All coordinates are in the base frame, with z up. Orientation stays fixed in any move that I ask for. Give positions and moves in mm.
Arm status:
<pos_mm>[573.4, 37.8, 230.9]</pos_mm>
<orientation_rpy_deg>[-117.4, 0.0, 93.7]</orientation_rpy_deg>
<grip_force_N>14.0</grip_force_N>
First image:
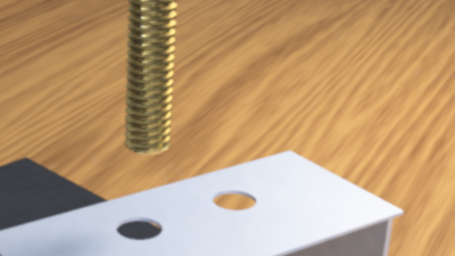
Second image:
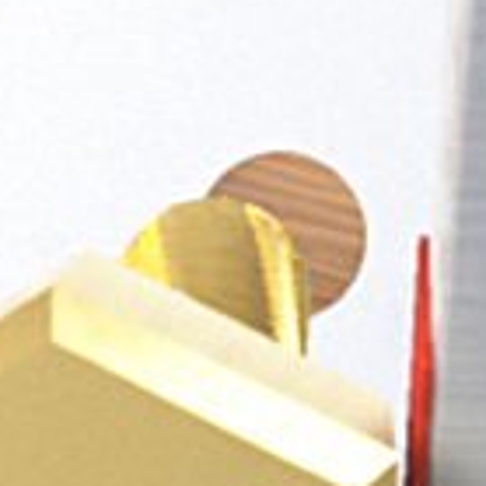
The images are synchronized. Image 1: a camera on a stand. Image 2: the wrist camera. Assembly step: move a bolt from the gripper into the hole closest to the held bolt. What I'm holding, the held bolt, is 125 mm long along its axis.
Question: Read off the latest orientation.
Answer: [-117.4, 0.0, 93.7]
